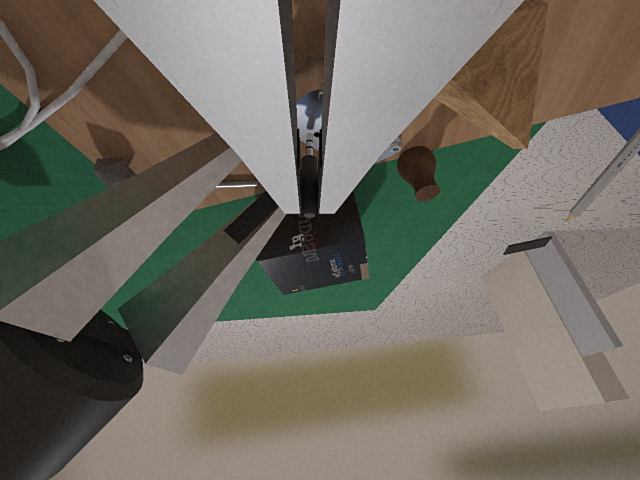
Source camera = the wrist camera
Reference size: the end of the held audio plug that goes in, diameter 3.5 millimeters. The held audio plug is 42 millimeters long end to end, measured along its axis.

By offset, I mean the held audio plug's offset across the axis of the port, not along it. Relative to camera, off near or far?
Near
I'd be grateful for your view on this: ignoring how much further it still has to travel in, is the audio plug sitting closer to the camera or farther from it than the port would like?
closer
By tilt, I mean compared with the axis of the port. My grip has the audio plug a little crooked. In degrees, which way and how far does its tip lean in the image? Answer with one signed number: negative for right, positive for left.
5°
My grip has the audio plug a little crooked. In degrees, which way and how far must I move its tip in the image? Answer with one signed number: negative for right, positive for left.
-5°
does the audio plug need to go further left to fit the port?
no
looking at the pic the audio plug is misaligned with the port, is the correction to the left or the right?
to the right
